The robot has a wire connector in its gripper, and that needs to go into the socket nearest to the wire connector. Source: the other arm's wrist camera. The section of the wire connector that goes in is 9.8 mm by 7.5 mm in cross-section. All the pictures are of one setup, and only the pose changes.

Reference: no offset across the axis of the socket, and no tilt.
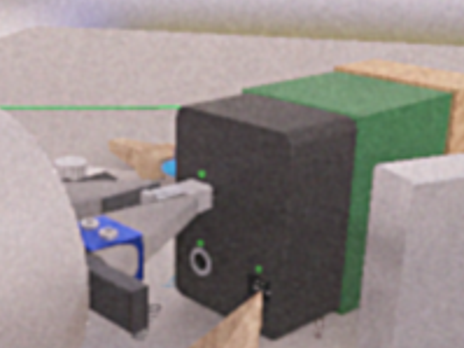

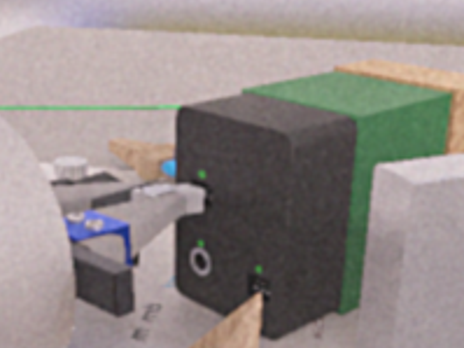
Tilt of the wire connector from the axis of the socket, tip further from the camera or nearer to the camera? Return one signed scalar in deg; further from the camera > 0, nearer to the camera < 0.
-2
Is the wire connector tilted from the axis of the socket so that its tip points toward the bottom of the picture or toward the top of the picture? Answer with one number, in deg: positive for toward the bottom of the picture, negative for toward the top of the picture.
7
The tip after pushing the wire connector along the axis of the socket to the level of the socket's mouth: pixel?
(199,196)
